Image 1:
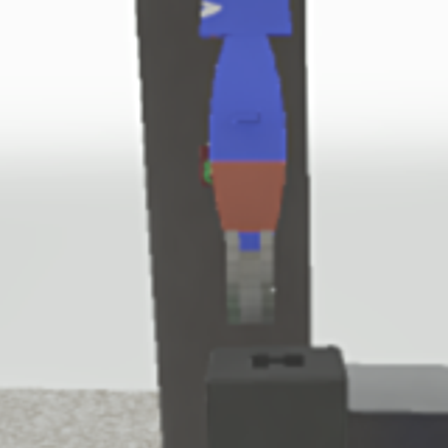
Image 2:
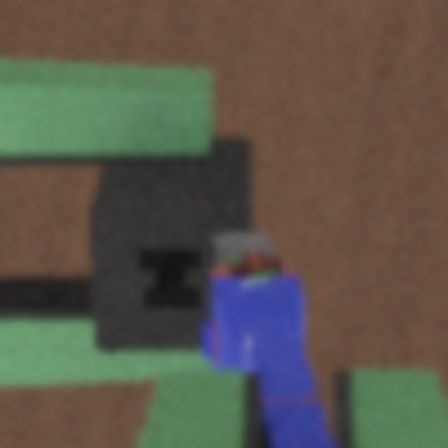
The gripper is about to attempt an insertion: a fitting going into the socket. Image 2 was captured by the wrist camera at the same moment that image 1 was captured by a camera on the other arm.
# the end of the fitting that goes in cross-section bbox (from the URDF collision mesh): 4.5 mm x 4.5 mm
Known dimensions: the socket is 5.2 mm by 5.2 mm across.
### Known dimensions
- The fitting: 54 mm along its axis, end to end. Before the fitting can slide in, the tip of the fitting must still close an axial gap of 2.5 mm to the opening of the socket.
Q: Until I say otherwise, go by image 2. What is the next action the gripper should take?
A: Tilt the fitting's rear end 5.5° to the left, pivoting on its tip. Move the fitting 6 mm to the left and 3 mm away from the viewer. Then push it straight in.
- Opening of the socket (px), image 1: [276, 360]
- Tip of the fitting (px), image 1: [251, 322]
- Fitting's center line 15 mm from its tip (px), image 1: [248, 168]
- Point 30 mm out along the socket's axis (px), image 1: [270, 34]
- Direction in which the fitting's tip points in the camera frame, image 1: [0.01, 0.98, 0.21]
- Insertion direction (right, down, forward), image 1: [0.02, 0.95, 0.30]
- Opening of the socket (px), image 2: [170, 279]
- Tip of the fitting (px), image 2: [240, 259]
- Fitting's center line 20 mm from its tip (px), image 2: [260, 340]
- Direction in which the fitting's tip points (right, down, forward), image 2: [-0.09, -0.34, 0.94]
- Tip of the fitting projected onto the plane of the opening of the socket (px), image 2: [240, 250]
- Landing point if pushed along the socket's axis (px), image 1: [252, 347]
